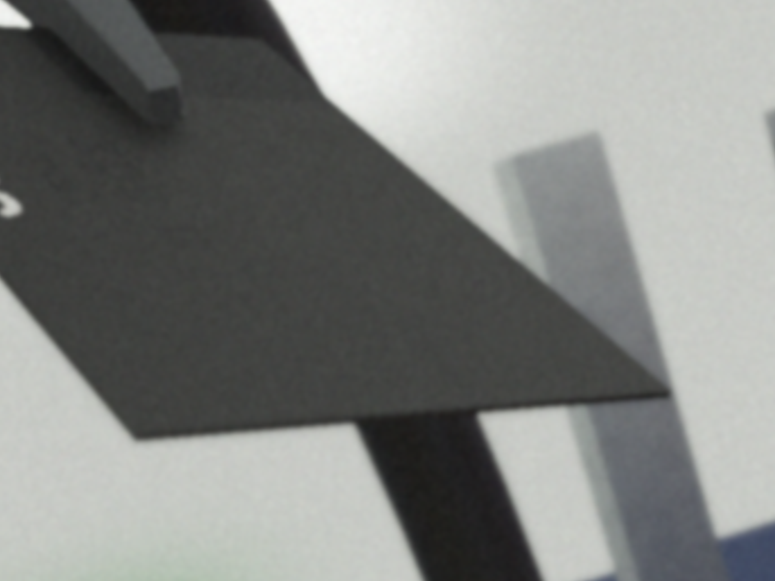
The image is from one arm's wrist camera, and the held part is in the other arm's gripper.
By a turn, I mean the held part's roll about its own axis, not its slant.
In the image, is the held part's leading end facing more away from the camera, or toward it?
Toward

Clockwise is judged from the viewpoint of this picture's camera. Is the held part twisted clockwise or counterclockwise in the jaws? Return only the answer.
Clockwise
